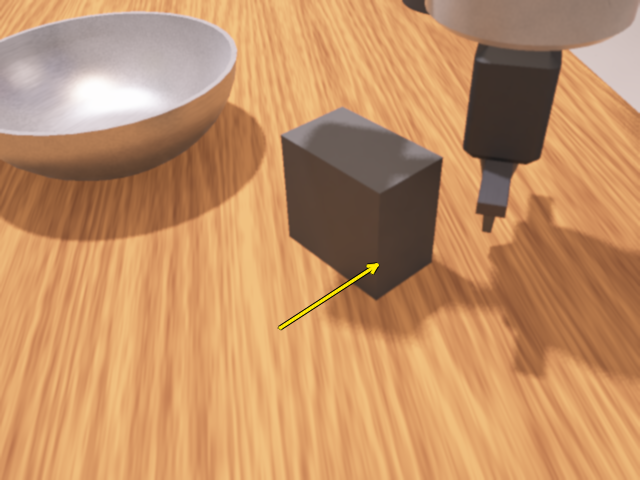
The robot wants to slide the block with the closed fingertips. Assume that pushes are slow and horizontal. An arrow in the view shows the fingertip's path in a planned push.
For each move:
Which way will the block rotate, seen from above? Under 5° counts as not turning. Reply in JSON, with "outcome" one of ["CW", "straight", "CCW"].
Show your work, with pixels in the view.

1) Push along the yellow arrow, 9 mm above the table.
Center of mass: (358, 200)
Path: (280, 327) to (376, 265)
Looking along the push, its line passes 21 mm right of the center of mass.
Pushing on the right turns it counterclockwise.
Answer: {"outcome": "CCW"}
